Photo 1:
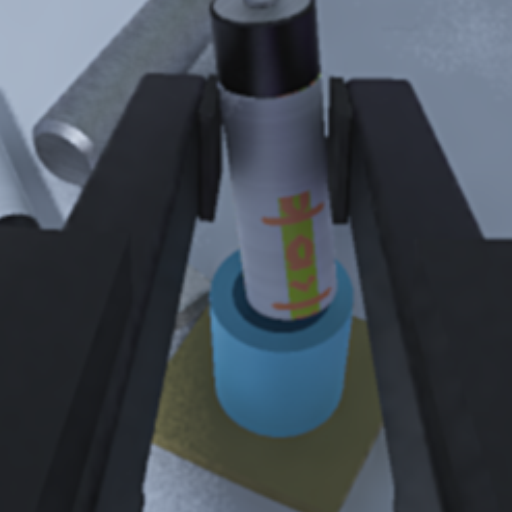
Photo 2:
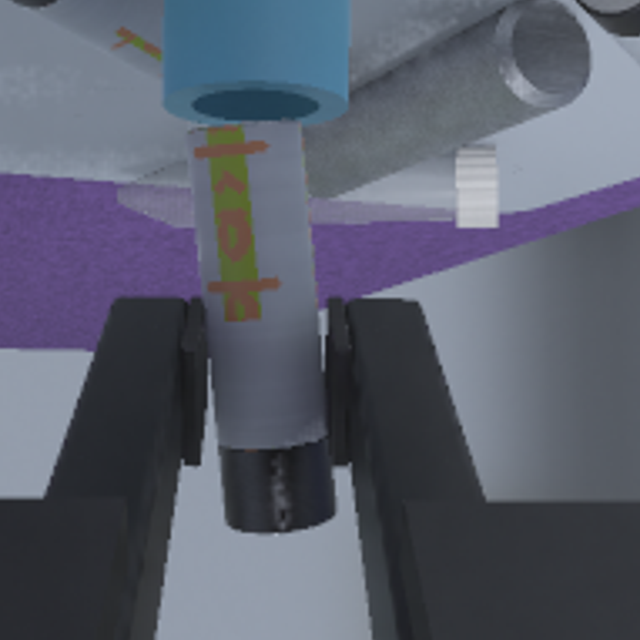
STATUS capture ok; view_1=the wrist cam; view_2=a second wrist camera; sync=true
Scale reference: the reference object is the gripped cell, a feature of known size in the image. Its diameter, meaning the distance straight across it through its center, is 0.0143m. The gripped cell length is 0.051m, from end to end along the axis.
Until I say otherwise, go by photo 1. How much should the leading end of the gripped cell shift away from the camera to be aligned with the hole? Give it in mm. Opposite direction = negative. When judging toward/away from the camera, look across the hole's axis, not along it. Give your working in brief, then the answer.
Photo 1: tip at [291, 290], hole at [281, 293]
Photo 2: tip at [242, 124], hole at [255, 106]
Let g be the gap along the axis, d the offset away from photo 1's camera, and s the offset to the right in photo 1
s ≈ 1.6 mm
In photo 1 it looks 0.4 mm out along the axis: 0.6 g + 0.8 d - 0.01 s = 0.4
In photo 2 it looks 2.2 mm out along the axis: 0.97 g + 0.25 d = 2.2
Solving: g = 2.6 mm, d = -1.5 mm
=> 1.5
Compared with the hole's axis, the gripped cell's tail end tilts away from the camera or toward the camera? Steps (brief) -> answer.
If it were straight, the gripped cell would be seen about 37° from end-on
It's seen about 49° from end-on
Its tail end leans 49 - 37 = 12° away from the camera, so its tip points toward the camera
=> away
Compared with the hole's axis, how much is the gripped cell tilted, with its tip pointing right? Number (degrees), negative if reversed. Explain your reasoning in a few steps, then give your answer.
Tip at [291, 290]
30 mm back along its center line: [274, 130]
If it were straight, that would be at [297, 158]
The difference has a component of 23.7 px left
At about 7.22 px/mm, that's 23.7 / 7.22 = 3.3 mm
Its tail end leans asin(3.3 / 30) = 6° that way, so its tip points right
=> 6
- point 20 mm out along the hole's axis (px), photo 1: [284, 211]
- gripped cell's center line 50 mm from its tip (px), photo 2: [281, 519]
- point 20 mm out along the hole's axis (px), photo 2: [254, 265]
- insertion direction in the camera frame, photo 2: [0.01, -1.00, 0.10]
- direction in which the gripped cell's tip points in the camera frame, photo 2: [-0.10, -0.99, -0.11]
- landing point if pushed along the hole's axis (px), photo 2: [243, 103]
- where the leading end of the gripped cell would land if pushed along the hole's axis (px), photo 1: [291, 300]
